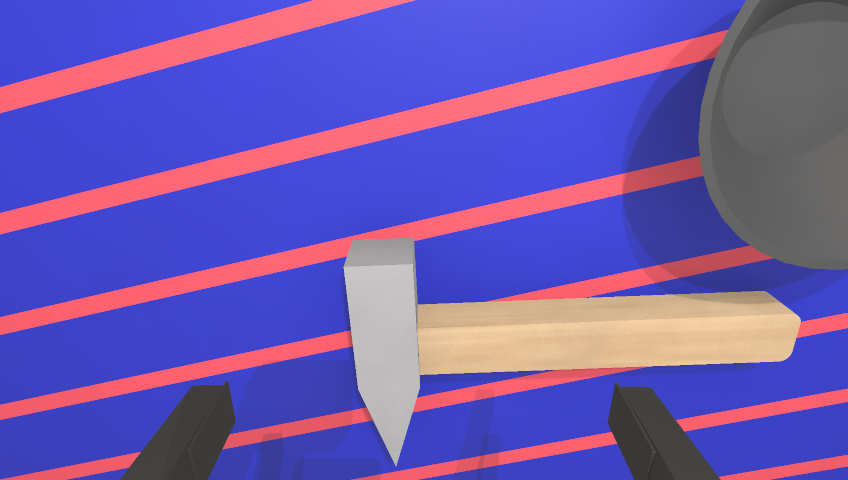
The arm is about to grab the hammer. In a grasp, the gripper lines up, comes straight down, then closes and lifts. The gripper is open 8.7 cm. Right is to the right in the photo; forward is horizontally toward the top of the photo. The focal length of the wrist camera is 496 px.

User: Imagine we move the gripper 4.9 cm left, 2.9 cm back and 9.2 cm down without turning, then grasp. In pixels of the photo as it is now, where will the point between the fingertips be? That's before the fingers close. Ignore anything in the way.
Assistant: (306, 306)

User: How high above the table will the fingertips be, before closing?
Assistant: 1.7 cm

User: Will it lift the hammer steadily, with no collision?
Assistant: No
